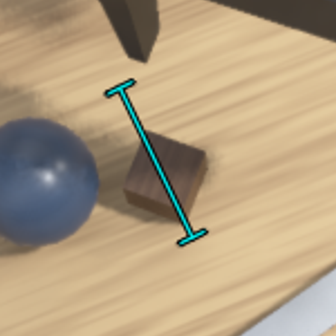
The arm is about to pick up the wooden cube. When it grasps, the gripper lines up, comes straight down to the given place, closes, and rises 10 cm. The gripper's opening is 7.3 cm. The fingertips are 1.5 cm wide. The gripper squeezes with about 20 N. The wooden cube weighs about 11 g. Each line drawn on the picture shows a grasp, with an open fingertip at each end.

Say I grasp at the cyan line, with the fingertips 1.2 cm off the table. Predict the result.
It's held firmly, and lifts cleanly.
